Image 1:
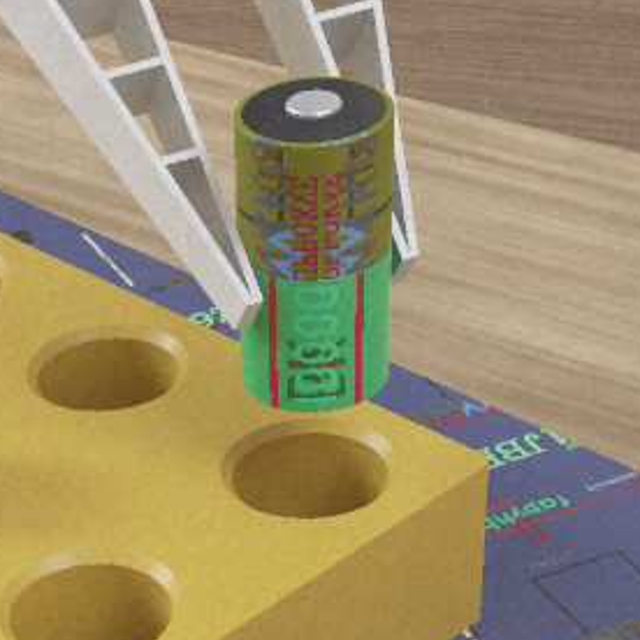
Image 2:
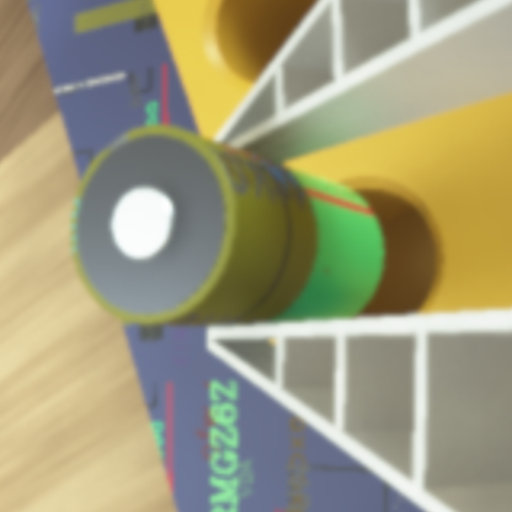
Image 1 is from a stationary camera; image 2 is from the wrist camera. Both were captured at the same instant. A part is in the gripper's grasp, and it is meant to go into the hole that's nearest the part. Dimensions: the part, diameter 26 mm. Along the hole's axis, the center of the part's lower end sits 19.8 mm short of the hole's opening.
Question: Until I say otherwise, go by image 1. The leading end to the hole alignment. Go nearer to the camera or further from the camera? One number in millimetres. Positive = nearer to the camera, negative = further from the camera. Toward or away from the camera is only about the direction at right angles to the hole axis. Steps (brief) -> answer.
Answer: Image 1: leading end at (314, 374), hole at (309, 466)
Image 2: leading end at (313, 255), hole at (362, 261)
Let g be the gap along the axis, d the offset away from image 1's camera, and s the offset to the right in image 1
s ≈ 1.0 mm
In image 1 it looks 16.2 mm out along the axis: 0.83 g + 0.56 d = 16.2
In image 2 it looks 8.3 mm out along the axis: 0.39 g - 0.9 d + 0.19 s = 8.3
Solving: g = 19.8 mm, d = -0.4 mm
So: -0.4

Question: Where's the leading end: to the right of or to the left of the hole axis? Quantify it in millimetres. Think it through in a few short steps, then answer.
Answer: Leading end at (314, 374), hole at (309, 466)
Gap along the axis ≈ 19.8 mm
Pushed straight in, it lands at (314, 467)
Its miss has a component of 5.3 px to the right
Scale that way ≈ 5.51 px/mm
Offset = 5.3 / 5.51 = 1.0 mm
So: right, 1.0 mm
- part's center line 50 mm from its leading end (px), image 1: (313, 109)
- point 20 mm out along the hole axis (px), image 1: (308, 373)
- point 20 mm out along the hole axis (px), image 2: (317, 251)
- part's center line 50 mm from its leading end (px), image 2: (146, 223)
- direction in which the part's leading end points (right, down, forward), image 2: [0.59, 0.00, 0.81]
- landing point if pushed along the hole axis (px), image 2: (358, 265)
